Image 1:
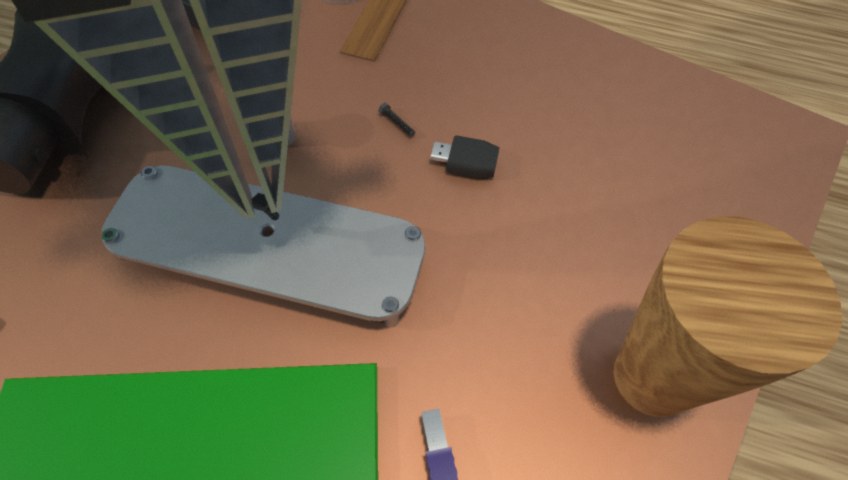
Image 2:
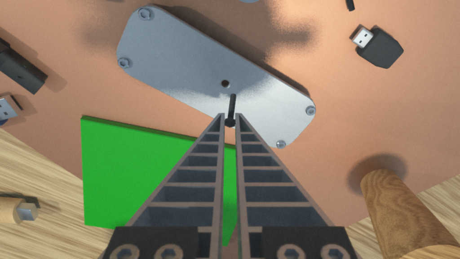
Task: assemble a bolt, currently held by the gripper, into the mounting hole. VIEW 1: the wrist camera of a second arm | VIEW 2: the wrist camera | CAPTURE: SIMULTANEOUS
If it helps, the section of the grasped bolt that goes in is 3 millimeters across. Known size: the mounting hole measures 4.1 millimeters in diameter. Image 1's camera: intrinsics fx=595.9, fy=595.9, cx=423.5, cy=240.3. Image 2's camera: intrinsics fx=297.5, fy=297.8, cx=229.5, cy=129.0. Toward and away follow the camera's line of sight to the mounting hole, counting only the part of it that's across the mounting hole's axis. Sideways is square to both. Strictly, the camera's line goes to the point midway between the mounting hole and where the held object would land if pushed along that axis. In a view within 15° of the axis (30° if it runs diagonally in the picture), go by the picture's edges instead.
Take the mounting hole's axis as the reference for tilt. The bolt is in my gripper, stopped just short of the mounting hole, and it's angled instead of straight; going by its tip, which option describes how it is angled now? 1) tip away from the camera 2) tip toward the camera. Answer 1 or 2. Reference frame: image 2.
2
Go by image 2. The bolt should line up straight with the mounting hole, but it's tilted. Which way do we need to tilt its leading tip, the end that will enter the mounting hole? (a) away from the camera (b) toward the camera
a
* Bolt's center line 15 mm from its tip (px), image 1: (263, 204)
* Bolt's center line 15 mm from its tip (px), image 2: (230, 118)
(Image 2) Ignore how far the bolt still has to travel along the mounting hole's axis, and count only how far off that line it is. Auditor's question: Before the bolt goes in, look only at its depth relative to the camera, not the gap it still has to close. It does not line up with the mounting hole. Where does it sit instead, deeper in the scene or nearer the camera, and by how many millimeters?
Deeper in the scene, 1.6 mm
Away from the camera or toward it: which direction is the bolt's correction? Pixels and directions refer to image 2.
Toward the camera.
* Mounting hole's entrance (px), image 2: (225, 84)
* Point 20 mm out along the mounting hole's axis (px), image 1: (253, 196)
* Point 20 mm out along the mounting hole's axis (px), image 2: (224, 103)
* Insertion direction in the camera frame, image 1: [-0.01, 0.51, 0.86]
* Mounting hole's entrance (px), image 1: (267, 230)
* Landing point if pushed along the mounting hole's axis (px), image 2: (233, 87)
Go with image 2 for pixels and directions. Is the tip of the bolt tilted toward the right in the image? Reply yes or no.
yes
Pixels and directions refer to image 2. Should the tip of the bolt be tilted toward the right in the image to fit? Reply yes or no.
no
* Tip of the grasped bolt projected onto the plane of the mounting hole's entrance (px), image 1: (280, 231)
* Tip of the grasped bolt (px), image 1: (274, 216)
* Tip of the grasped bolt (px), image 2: (233, 95)
